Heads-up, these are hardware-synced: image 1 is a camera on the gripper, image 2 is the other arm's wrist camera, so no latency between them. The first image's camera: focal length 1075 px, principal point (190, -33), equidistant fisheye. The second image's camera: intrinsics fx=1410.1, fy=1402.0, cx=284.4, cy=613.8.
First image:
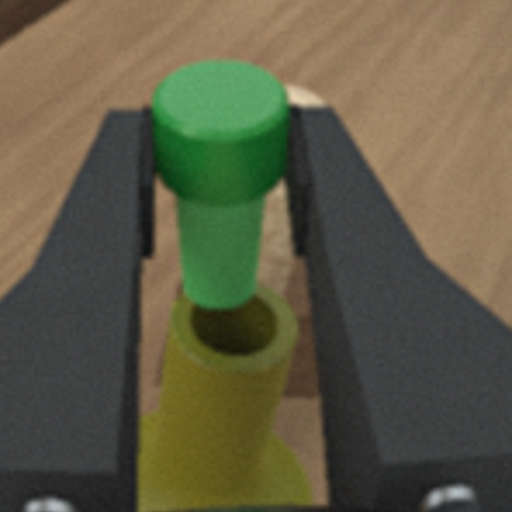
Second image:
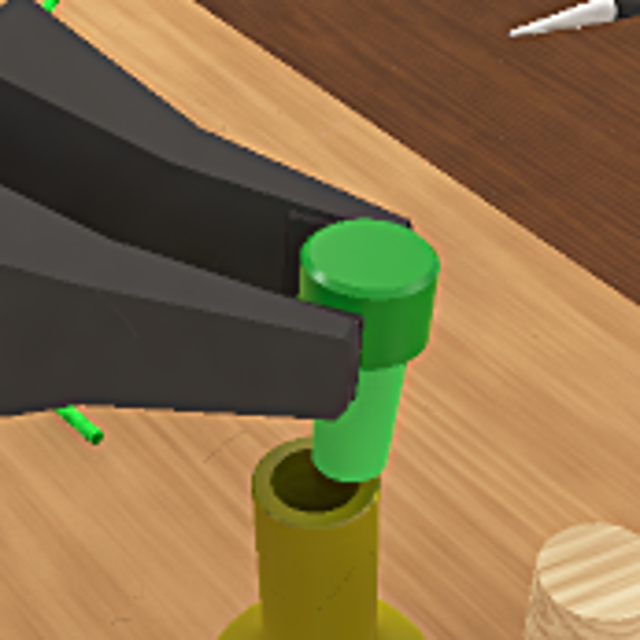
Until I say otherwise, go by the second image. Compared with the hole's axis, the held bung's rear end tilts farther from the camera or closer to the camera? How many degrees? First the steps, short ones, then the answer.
If it were straight, the held bung would be seen about 45° from end-on
It's seen about 50° from end-on
Its rear end leans 50 - 45 = 5° farther from the camera, so its tip points closer to the camera
=> Farther, 5°
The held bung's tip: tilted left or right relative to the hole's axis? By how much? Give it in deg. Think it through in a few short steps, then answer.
Tip at (349, 457)
30 mm back along its center line: (365, 304)
If it were straight, that would be at (350, 314)
The difference has a component of 15.9 px right
At about 6.74 px/mm, that's 15.9 / 6.74 = 2.4 mm
Its rear end leans asin(2.4 / 30) = 5° that way, so its tip points left
=> Left, 5°
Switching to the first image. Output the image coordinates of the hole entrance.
(234, 321)
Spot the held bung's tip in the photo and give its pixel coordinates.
(219, 282)
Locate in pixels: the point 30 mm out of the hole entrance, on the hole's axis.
(258, 192)
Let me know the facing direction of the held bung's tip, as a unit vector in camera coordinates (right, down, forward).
[0.01, 0.88, 0.47]
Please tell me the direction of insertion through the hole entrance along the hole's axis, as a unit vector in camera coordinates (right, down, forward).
[-0.09, 0.86, 0.51]
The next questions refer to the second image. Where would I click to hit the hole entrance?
(315, 479)
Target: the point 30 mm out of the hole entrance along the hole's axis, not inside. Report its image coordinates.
(312, 341)
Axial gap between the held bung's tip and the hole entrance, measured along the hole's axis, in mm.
4.2 mm
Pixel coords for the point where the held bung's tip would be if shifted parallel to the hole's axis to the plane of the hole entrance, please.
(349, 474)
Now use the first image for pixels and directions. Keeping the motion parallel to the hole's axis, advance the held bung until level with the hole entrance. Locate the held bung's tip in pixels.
(216, 298)
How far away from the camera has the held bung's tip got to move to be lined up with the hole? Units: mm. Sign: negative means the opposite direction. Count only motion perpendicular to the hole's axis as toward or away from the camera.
-4.5
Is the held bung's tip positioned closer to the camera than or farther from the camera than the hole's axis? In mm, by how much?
Farther, 4.5 mm
